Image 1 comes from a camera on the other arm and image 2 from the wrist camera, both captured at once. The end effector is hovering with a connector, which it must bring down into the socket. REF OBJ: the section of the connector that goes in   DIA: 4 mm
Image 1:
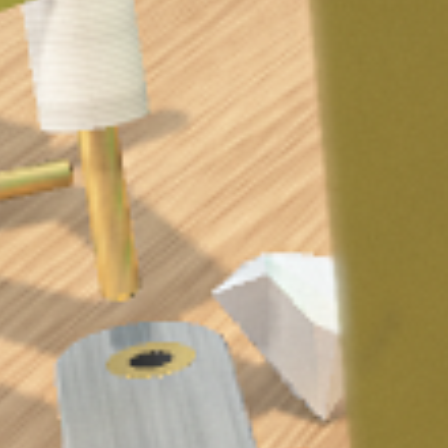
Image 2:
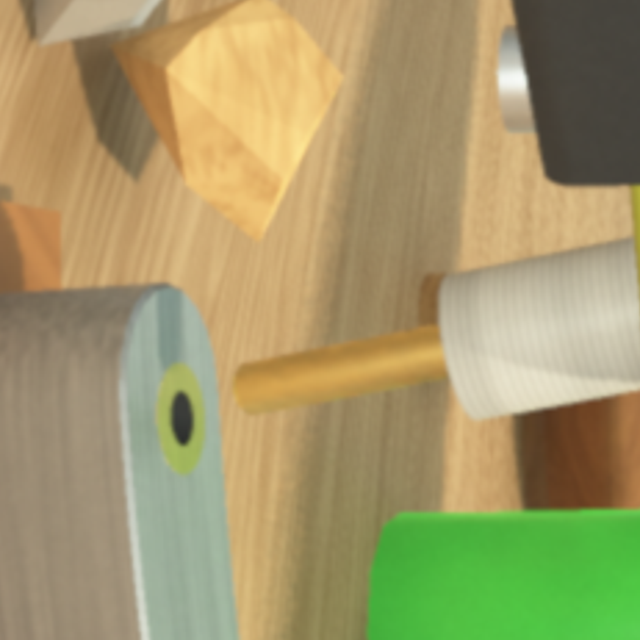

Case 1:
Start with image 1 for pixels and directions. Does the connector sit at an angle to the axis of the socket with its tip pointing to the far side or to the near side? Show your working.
If it were straight, the connector would be seen about 69° from end-on
It's seen about 76° from end-on
Its back end leans 76 - 69 = 7° to the far side, so its tip points to the near side
=> near side
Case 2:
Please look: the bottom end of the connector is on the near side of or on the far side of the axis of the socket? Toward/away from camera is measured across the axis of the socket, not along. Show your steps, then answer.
Image 1: tip at (121, 296), socket at (150, 360)
Image 2: tip at (240, 390), socket at (181, 418)
Let g be the gap along the axis, d the offset away from image 1's camera, and s the offset to the right in image 1
s ≈ -2.1 mm
In image 1 it looks 6.5 mm out along the axis: 0.92 g + 0.38 d = 6.5
In image 2 it looks -1.9 mm across the axis (down is positive): -1.0 d - 0.01 s = -1.9
Solving: g = 6.3 mm, d = 1.9 mm
=> far side
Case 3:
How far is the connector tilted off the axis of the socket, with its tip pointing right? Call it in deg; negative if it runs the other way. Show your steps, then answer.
Tip at (121, 296)
20 mm back along its center line: (92, 99)
If it were straight, that would be at (100, 104)
The difference has a component of 7.4 px left
At about 10.44 px/mm, that's 7.4 / 10.44 = 0.7 mm
Its back end leans asin(0.7 / 20) = 2° that way, so its tip points right
=> 2
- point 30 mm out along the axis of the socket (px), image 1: (119, 71)
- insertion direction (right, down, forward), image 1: [0.06, 0.97, 0.25]
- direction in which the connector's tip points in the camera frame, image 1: [0.12, 0.98, 0.13]
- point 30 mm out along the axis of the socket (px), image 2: (553, 403)
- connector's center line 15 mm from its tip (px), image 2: (424, 354)
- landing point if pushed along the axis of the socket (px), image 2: (168, 393)
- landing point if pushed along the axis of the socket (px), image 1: (128, 355)
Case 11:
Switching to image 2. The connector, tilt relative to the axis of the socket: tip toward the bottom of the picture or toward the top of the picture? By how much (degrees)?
down, 8°
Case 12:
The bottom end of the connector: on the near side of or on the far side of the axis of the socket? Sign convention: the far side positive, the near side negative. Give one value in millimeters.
-2.1
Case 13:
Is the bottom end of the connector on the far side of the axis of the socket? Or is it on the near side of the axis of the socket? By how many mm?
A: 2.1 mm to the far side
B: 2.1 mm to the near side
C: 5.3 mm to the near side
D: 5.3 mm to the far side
B
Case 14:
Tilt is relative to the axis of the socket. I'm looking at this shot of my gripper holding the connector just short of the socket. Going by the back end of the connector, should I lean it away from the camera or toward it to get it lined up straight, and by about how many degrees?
Away from the camera, 2°
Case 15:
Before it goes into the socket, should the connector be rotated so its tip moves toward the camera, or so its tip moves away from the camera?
It should be rotated so its tip moves toward the camera.
